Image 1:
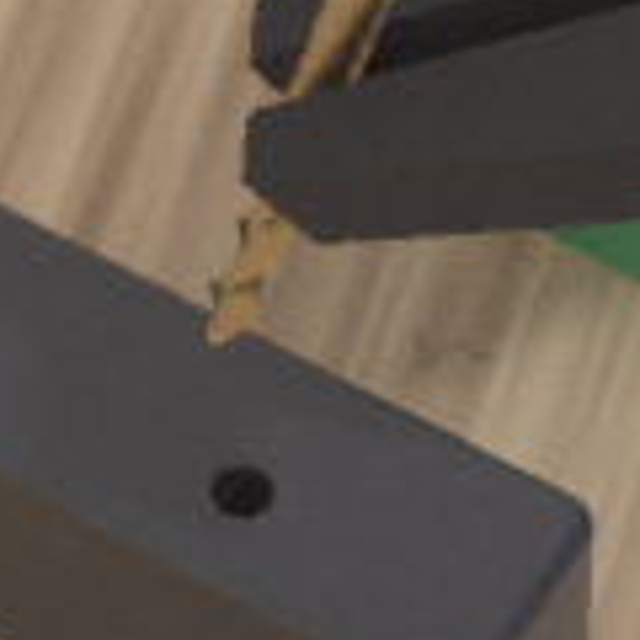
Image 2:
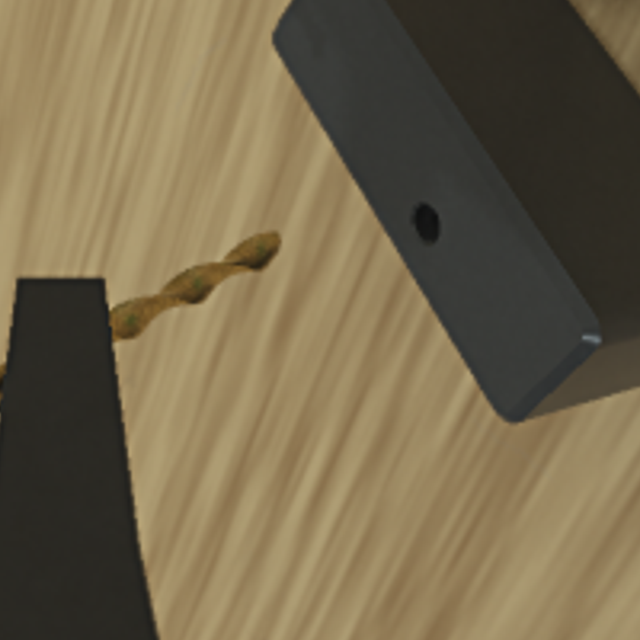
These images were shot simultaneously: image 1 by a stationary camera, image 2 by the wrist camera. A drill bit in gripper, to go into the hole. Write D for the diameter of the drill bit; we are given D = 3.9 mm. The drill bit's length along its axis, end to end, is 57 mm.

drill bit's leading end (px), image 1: (221, 322)
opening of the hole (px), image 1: (242, 489)
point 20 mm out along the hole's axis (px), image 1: (232, 340)
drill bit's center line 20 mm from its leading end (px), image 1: (278, 188)
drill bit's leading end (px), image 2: (273, 245)
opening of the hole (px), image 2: (424, 224)
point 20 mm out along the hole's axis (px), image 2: (284, 253)
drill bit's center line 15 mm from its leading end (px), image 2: (178, 294)
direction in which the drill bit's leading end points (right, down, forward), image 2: [0.74, -0.30, 0.61]
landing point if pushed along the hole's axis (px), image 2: (421, 215)
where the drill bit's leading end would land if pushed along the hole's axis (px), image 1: (232, 479)
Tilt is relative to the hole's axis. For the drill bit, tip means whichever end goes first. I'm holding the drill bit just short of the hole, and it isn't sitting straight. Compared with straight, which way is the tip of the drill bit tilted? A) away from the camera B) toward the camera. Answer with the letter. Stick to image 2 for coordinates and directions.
A
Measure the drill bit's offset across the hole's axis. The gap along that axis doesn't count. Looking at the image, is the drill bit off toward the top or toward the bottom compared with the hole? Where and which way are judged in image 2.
It's off toward the top of the image.
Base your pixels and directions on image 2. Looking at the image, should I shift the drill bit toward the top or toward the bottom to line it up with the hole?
Shift it toward the bottom of the image.
